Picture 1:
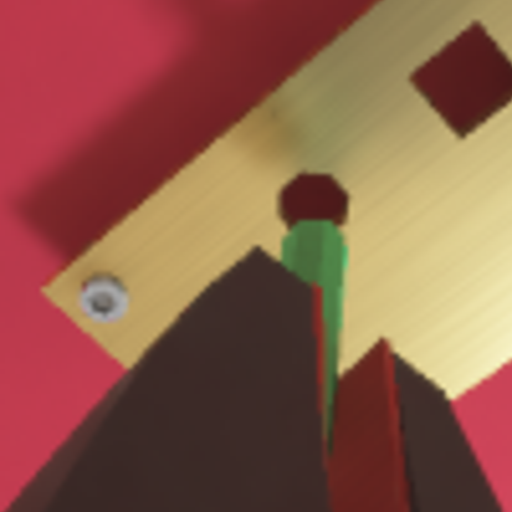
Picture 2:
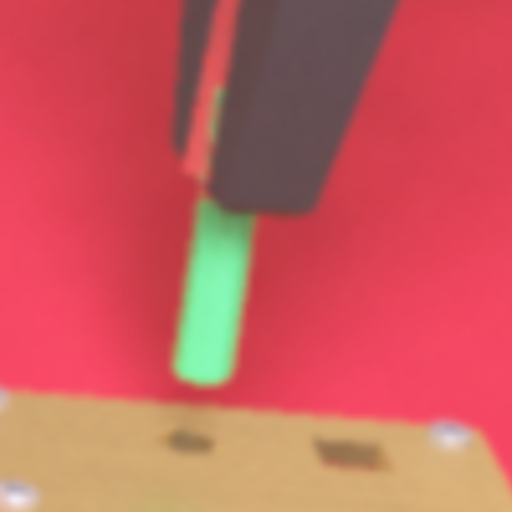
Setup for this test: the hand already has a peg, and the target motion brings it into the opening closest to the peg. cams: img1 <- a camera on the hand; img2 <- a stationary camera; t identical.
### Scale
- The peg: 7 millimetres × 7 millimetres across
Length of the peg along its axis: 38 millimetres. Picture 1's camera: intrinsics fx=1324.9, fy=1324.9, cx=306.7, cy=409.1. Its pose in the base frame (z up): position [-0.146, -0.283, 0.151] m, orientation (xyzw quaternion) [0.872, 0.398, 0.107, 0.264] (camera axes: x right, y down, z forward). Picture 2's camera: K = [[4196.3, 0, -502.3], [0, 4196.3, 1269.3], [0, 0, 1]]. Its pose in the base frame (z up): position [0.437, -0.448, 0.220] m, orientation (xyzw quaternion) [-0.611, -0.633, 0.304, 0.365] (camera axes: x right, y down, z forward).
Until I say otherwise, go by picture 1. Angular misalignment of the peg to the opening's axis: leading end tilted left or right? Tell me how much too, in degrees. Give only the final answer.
2° right

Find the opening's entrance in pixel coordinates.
(313, 206)

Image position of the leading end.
(315, 247)

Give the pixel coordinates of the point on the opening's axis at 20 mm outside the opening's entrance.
(309, 286)

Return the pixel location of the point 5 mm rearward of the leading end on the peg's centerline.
(312, 268)

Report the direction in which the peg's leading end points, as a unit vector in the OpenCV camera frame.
[0.06, -0.55, 0.83]

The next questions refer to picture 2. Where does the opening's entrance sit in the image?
(187, 441)

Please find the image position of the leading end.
(201, 374)

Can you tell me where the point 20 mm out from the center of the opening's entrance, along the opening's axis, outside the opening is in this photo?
(214, 300)

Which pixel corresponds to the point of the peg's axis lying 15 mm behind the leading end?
(218, 266)

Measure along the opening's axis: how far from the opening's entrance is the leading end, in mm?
9.9 mm

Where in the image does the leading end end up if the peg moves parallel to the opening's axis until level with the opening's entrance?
(188, 443)

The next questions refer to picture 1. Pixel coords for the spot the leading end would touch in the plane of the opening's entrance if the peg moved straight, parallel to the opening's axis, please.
(317, 210)

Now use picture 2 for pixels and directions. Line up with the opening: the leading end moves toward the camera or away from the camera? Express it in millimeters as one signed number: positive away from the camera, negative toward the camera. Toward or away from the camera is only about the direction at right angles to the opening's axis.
0.7
